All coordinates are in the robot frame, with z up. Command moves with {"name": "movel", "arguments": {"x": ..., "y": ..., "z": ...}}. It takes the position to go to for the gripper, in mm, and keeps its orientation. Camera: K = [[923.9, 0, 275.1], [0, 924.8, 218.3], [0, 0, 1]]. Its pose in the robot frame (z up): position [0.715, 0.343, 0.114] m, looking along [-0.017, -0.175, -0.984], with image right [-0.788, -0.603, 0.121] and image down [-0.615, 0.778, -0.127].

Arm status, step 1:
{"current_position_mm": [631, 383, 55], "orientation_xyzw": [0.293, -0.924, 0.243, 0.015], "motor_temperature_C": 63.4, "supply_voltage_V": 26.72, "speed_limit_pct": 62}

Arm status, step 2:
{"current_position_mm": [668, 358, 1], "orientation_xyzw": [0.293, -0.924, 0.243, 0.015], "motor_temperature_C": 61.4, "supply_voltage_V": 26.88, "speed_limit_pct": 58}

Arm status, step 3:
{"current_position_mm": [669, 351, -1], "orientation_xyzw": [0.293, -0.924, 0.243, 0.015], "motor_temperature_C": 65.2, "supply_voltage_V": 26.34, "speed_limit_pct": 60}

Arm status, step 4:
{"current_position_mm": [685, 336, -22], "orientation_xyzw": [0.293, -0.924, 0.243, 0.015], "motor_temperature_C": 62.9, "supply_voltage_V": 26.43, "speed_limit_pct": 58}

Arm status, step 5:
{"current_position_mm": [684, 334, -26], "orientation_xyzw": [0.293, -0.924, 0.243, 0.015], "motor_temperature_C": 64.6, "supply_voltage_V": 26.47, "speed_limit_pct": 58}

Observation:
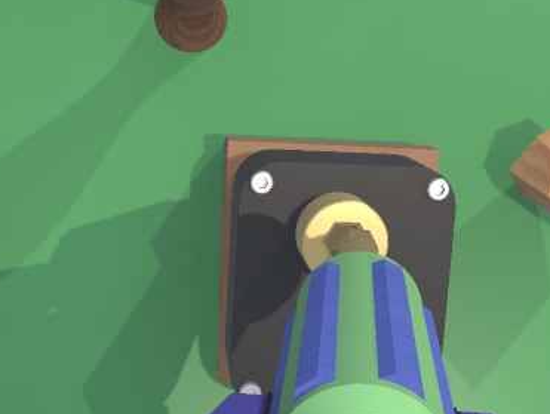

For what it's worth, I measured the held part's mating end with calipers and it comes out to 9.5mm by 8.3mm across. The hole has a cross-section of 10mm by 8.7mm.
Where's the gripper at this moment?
[684, 334, -26]
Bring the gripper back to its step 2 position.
{"name": "movel", "arguments": {"x": 668, "y": 358, "z": 1}}
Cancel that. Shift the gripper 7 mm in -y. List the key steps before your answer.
Now at [684, 334, -26]
Move by [0, -7, 0]
x: 684 + 0 = 684
y: 334 - 7 = 327
z: -26 + 0 = -26
Final answer: {"name": "movel", "arguments": {"x": 684, "y": 327, "z": -26}}
